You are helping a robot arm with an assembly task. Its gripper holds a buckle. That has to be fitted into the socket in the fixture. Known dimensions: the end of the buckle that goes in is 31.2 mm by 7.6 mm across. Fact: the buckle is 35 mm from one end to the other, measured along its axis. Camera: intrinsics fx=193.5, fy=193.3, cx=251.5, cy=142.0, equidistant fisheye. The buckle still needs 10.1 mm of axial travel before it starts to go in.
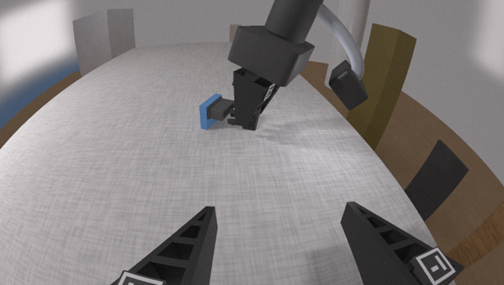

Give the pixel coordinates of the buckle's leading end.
[230, 112]
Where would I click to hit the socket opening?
[228, 110]
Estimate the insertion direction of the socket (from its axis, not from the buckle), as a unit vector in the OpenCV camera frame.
[-0.94, -0.25, 0.21]
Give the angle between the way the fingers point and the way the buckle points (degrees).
75°
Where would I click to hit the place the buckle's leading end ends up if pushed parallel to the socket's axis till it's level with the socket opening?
[223, 111]
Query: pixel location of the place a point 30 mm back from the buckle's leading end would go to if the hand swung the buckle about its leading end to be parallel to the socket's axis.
[253, 118]
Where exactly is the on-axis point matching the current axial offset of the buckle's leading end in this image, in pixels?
[235, 111]
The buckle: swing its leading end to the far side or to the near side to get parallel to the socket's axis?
Far side
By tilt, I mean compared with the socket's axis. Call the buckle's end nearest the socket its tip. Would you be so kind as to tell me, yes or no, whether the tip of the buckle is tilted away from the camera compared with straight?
No
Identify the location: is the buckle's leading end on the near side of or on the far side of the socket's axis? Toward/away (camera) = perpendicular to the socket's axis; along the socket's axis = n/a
Near side
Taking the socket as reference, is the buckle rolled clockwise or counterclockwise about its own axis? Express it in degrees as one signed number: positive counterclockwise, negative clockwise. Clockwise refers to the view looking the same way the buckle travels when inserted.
24
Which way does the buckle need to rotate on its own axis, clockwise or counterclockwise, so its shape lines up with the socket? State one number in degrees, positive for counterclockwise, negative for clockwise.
-24
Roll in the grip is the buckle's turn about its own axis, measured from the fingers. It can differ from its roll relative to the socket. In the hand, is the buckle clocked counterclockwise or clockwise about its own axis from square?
Counterclockwise
